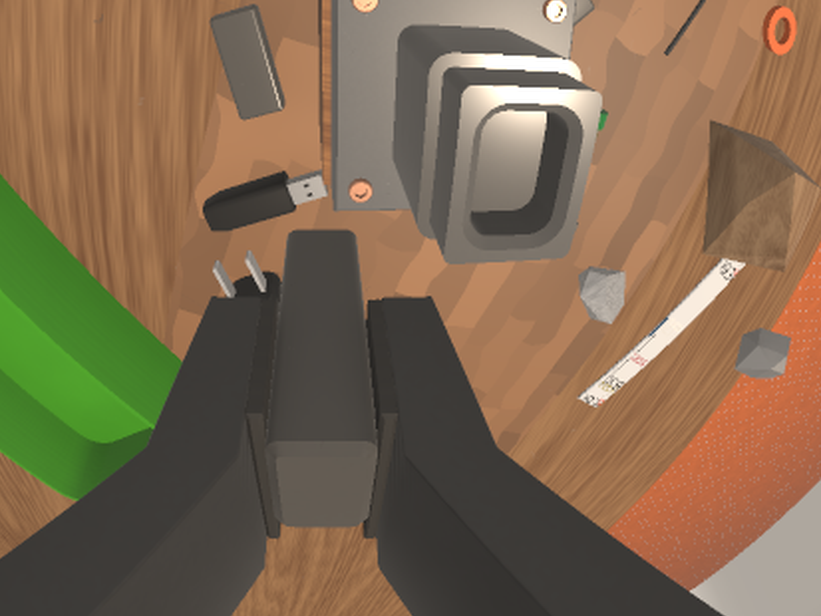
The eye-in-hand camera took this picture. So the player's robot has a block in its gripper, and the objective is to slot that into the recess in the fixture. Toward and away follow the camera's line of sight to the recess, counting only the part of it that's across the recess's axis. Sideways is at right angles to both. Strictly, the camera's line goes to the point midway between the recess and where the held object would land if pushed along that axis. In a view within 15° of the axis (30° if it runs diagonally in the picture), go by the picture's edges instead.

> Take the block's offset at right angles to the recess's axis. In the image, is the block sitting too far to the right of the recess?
No
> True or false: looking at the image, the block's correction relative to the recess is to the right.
True
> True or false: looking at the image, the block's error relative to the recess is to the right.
False
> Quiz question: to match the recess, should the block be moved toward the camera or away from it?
Toward it
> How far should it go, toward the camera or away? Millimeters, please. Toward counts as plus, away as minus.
+1 mm
